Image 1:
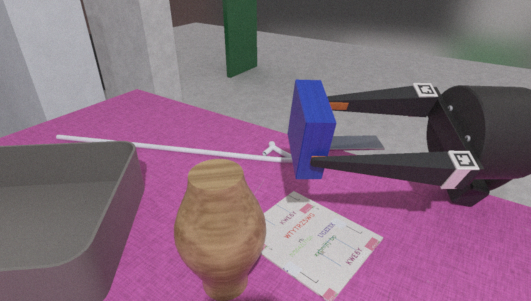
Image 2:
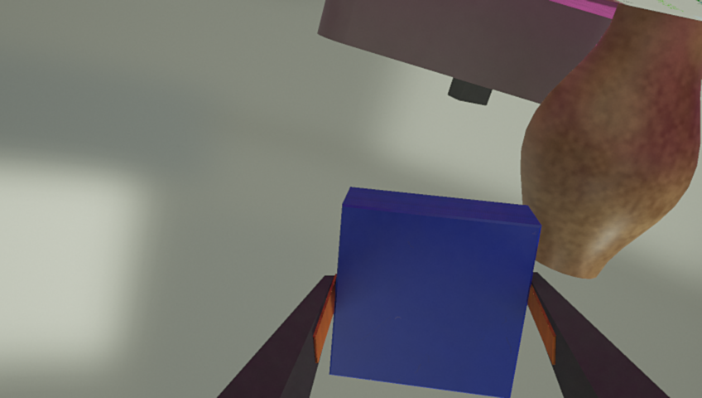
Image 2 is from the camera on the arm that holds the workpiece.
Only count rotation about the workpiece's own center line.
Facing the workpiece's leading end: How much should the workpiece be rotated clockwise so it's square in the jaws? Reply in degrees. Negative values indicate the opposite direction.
+8
